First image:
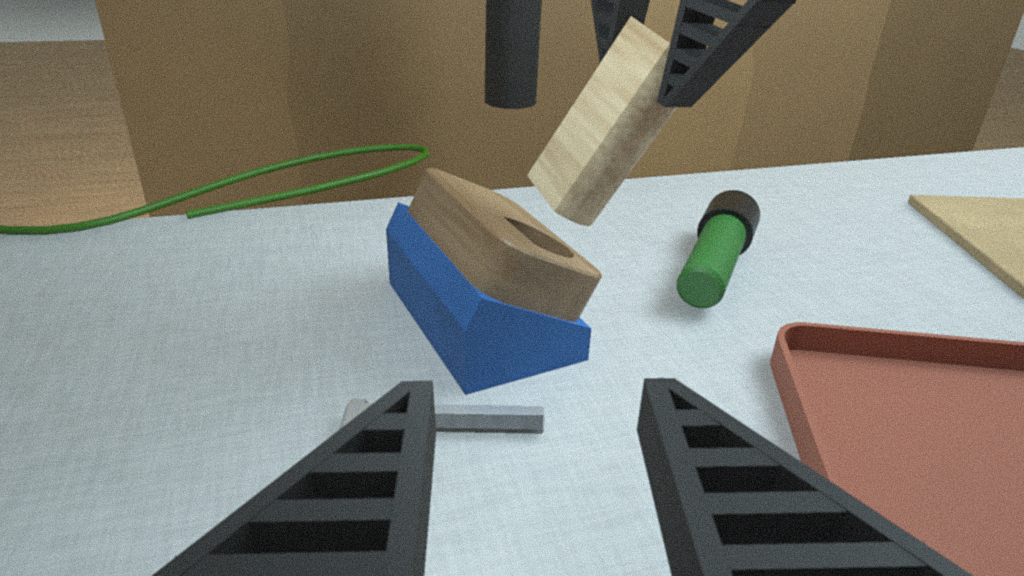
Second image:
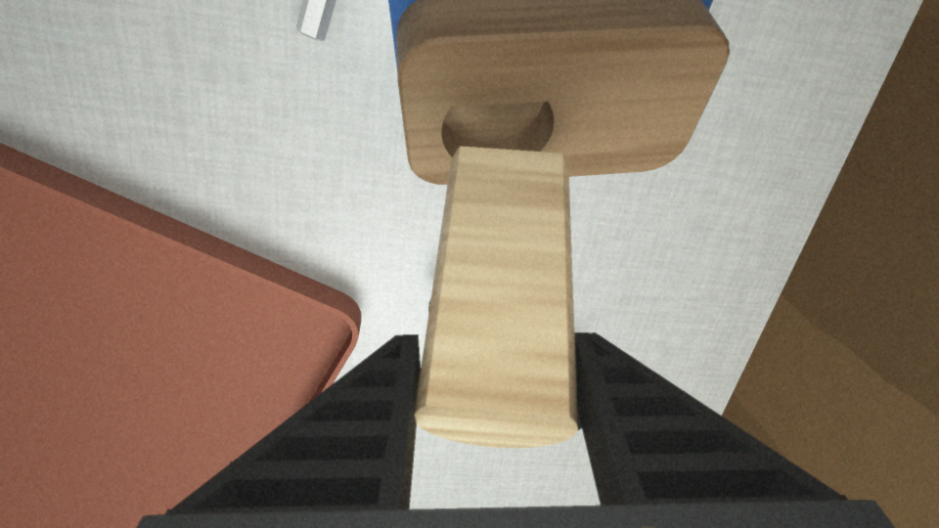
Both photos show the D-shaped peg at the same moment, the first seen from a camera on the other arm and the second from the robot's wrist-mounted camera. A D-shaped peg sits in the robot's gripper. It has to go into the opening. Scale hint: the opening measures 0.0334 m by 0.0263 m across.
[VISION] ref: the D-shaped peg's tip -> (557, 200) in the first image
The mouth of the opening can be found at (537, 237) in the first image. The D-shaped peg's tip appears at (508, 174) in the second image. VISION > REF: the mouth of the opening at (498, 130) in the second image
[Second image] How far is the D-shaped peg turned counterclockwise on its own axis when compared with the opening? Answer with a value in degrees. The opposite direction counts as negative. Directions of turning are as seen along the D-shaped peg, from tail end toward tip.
0

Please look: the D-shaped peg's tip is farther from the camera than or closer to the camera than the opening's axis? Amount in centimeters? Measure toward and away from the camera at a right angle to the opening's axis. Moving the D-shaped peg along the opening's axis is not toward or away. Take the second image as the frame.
0.17 cm farther

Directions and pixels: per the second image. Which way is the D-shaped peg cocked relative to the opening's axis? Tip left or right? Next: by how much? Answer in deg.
11° right

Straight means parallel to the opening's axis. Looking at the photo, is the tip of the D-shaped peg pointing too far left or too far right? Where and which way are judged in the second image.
It's pointing too far right.
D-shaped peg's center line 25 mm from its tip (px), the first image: (594, 147)
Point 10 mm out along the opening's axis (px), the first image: (548, 214)
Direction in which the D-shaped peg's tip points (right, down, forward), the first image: [-0.53, 0.76, 0.39]
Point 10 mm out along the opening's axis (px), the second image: (502, 154)
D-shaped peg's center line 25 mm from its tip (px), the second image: (504, 247)
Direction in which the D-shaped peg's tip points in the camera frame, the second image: [0.08, -0.83, 0.55]
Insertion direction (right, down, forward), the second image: [-0.11, -0.82, 0.56]
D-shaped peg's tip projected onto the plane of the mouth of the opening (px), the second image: (500, 134)
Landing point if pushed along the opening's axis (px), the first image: (538, 237)

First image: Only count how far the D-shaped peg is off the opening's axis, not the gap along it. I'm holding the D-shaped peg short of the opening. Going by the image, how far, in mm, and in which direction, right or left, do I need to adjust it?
0.7 mm, left

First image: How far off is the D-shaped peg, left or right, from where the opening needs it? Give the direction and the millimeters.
0.7 mm right
